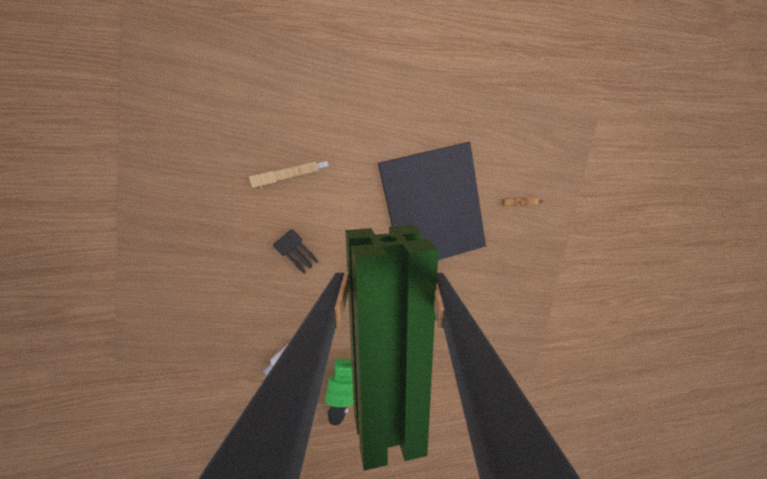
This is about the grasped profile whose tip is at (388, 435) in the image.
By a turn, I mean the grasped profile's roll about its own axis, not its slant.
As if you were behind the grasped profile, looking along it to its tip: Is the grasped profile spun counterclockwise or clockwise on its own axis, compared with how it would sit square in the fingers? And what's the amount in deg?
13 degrees counterclockwise
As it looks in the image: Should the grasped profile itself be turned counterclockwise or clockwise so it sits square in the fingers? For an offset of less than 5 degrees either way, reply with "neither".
Clockwise
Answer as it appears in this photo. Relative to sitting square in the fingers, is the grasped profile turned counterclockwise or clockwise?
Counterclockwise
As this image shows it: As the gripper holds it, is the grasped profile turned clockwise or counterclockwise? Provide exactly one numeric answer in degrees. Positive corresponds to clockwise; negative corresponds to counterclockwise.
-13
